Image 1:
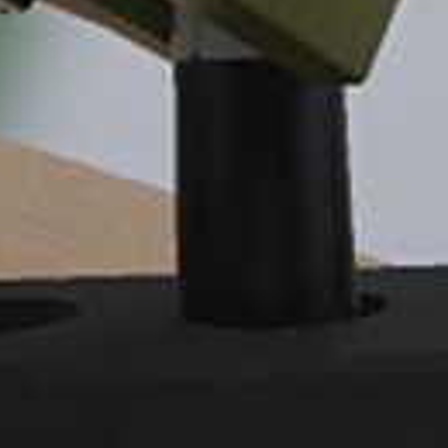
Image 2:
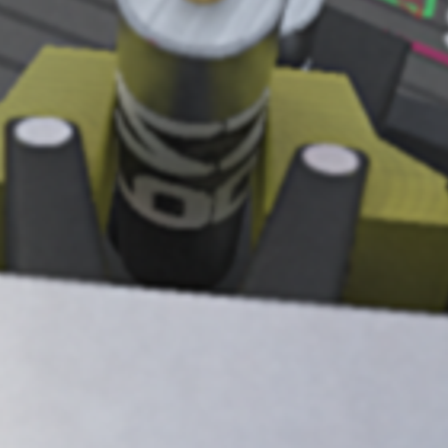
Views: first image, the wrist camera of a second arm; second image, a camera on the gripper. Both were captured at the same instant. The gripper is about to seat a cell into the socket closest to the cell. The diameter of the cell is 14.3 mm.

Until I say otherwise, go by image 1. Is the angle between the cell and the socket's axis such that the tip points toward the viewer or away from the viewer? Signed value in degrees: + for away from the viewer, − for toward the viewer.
0
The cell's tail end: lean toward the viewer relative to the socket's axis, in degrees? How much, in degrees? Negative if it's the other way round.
0
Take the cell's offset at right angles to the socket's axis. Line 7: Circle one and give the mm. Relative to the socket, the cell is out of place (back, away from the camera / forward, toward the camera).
Forward, toward the camera, 3.0 mm
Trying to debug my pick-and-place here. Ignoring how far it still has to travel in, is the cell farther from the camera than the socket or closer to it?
Closer
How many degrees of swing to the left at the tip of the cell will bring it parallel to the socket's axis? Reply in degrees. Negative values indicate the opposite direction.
0
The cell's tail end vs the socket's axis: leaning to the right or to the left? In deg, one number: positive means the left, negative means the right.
0
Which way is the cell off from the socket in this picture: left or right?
left
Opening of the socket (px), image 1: (296, 305)
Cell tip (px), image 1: (267, 310)
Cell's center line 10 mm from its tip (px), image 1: (262, 174)
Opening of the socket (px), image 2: (164, 219)
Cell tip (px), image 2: (177, 244)
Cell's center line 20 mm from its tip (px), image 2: (185, 162)
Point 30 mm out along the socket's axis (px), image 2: (171, 82)
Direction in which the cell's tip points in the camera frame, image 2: [-0.05, 0.47, 0.88]
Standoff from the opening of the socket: 0.2 mm
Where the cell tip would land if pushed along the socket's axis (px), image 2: (177, 245)
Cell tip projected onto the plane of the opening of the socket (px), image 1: (267, 313)
